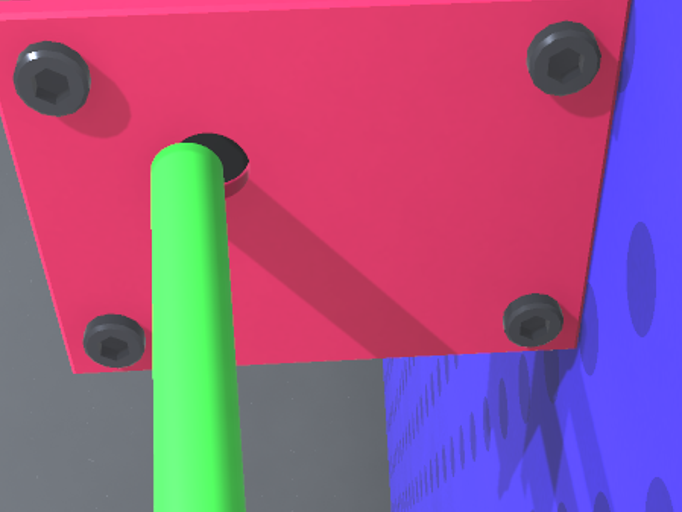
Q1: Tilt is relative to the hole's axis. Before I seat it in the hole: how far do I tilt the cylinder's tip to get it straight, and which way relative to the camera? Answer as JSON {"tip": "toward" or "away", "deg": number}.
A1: {"tip": "away", "deg": 4}
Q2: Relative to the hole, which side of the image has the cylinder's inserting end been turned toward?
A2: Left
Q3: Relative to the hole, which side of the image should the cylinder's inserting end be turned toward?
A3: Right
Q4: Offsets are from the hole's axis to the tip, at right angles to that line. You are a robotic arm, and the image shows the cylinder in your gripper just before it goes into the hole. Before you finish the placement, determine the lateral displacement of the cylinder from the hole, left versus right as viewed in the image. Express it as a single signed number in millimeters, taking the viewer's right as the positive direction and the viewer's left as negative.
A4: -2 mm
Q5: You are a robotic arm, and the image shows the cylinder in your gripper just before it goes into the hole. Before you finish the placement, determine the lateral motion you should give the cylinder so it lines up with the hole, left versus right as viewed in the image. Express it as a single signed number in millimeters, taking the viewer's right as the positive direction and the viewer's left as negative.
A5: +2 mm
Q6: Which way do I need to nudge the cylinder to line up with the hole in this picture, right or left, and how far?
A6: Right, 2 mm
